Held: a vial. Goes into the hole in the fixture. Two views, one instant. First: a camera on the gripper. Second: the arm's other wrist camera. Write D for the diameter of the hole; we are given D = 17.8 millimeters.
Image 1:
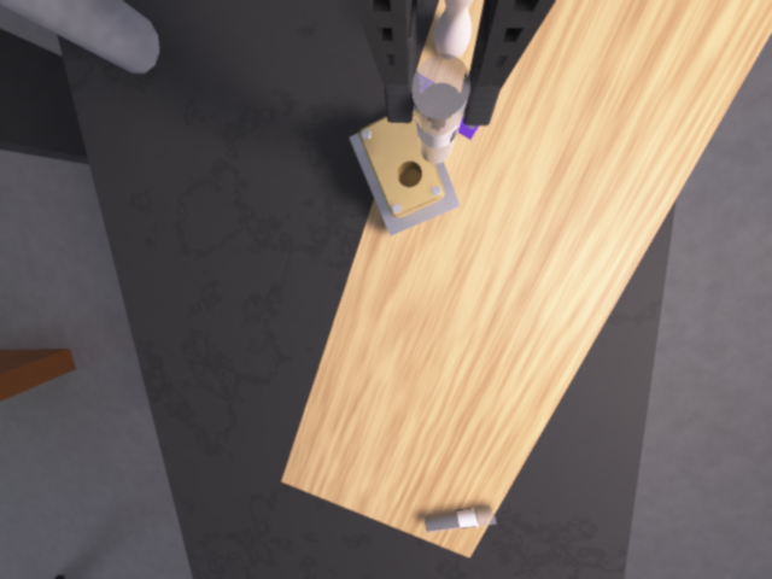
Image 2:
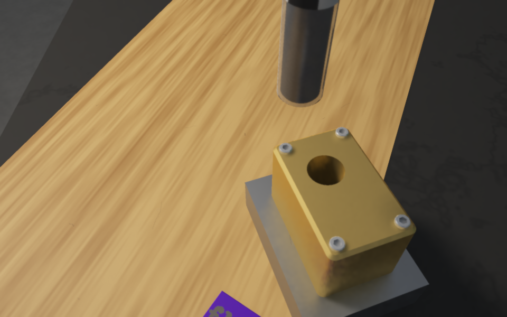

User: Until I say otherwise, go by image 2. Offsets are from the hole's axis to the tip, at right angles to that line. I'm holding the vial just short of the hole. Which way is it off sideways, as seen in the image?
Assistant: Left.
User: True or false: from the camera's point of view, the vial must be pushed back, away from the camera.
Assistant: True
